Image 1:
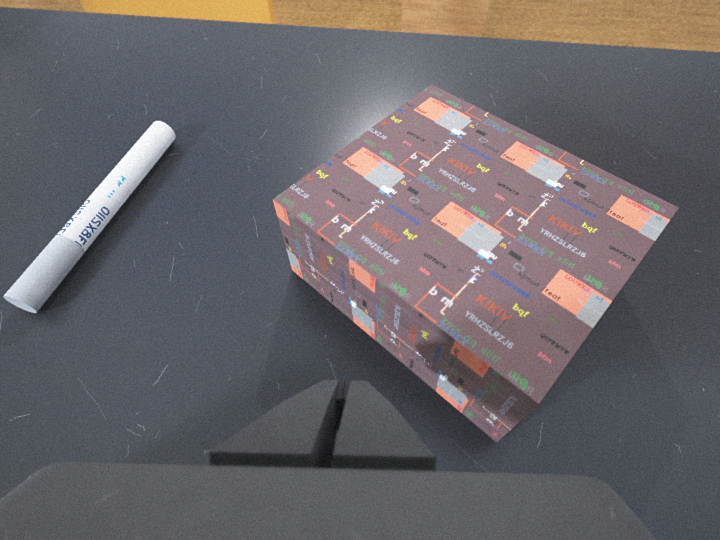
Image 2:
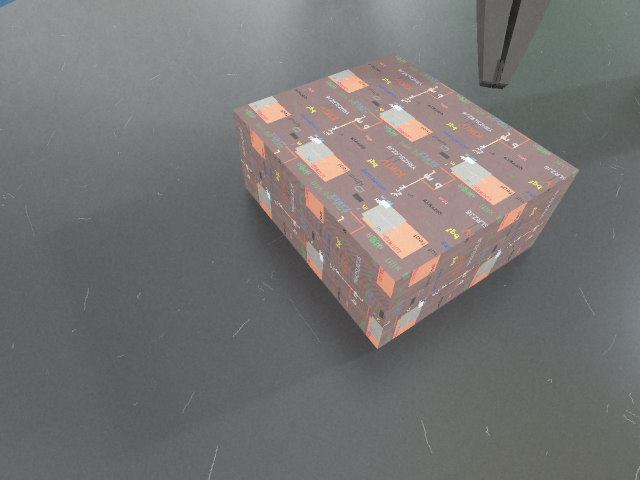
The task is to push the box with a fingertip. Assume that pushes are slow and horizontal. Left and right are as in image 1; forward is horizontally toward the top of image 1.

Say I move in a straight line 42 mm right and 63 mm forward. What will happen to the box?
It slides along with almost no turn.

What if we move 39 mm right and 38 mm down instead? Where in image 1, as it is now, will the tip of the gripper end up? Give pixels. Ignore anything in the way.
(440, 423)

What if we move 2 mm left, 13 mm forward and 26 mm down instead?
(345, 383)

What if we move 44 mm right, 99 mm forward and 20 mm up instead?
(446, 158)
